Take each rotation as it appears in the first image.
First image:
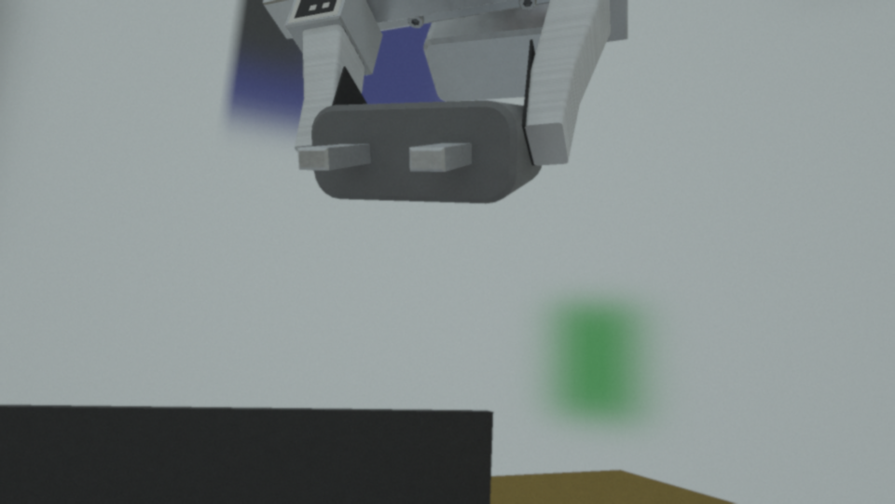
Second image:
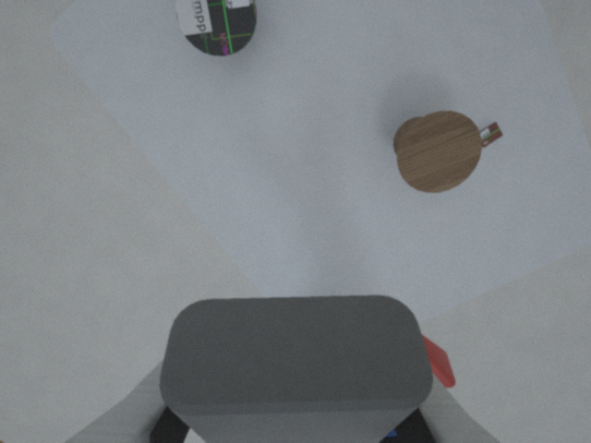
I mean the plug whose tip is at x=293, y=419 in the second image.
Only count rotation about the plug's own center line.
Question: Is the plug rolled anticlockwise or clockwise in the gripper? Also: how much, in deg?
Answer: 4° clockwise
